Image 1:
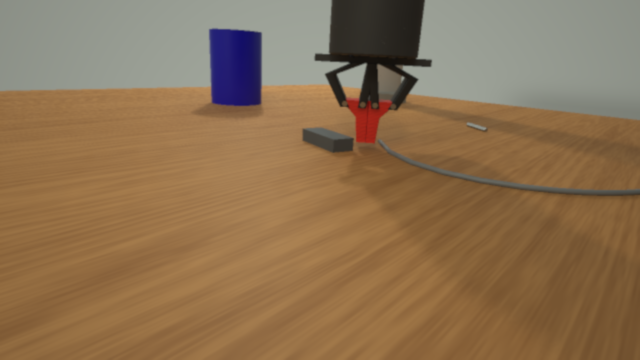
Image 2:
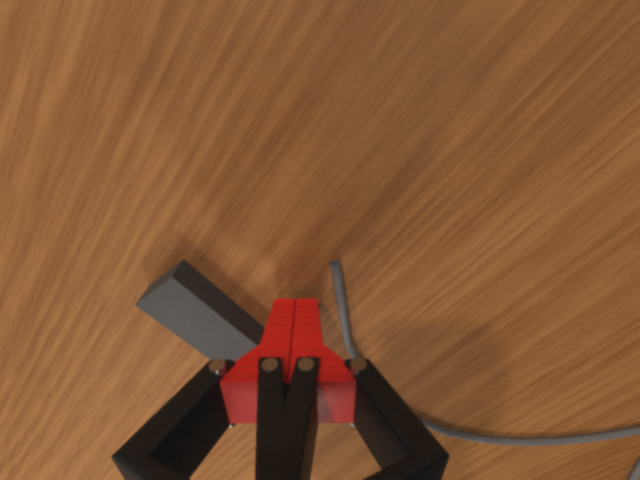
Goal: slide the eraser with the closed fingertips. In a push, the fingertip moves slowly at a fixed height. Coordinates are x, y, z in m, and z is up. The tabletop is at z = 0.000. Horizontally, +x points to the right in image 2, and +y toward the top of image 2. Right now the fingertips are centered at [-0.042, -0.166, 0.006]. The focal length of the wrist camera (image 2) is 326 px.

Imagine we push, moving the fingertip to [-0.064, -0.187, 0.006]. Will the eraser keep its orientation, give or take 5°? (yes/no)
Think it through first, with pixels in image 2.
The push goes from [297, 318] to [246, 354].
In image 2, it goes mostly left.
The center of mass is at [211, 322].
The push's line passes below the center of mass.
Pushing left, below the center of mass, turns it clockwise.
Answer: no

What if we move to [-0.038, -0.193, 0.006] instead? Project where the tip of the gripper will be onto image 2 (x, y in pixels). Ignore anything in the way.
[310, 364]
